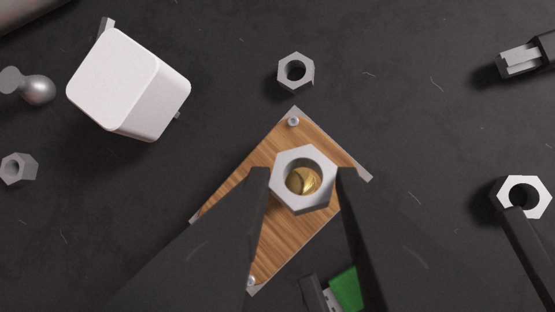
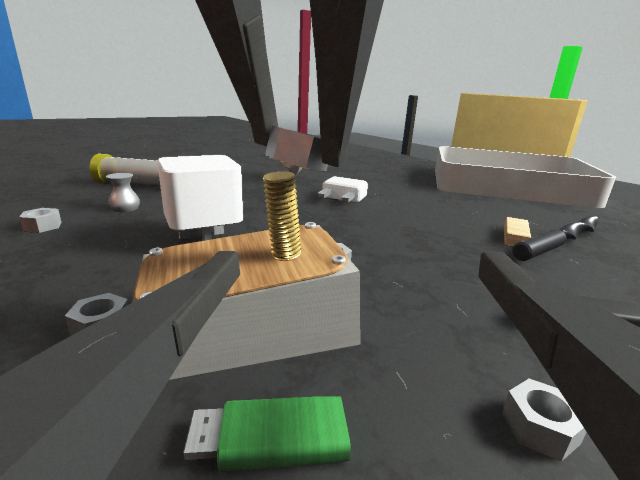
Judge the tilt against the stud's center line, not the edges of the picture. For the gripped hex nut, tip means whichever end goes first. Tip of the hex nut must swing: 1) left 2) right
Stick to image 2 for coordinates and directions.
2

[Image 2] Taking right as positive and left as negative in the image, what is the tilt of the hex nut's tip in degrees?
-18°

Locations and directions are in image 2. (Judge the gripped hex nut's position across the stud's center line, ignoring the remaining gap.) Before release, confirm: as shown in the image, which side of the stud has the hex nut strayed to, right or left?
Right

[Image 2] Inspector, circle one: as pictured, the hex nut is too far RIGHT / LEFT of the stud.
Right

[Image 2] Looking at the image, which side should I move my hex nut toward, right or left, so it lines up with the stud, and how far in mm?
Left, 6 mm

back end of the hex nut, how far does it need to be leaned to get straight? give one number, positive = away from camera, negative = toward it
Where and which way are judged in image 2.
-8°

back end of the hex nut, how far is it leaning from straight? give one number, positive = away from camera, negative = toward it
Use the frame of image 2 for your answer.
+8°

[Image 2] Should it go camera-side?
No.

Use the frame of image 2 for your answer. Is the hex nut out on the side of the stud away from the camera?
No
